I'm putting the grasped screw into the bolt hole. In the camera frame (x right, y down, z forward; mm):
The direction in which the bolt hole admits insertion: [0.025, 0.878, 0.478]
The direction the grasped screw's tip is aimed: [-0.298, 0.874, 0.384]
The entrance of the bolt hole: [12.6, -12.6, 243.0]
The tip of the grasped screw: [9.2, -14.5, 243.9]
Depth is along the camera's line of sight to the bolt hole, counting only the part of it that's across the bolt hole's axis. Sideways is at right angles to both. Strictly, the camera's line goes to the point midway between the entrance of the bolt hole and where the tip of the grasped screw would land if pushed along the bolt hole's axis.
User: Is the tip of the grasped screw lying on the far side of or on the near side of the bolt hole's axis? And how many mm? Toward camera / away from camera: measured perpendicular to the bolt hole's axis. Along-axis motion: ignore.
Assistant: Far side, 1.6 mm

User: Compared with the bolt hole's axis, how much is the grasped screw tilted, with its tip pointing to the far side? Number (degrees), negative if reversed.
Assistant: -5.6

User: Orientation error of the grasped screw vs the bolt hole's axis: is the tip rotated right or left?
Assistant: Left

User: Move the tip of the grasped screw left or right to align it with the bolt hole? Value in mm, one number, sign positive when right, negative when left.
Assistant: 3.5
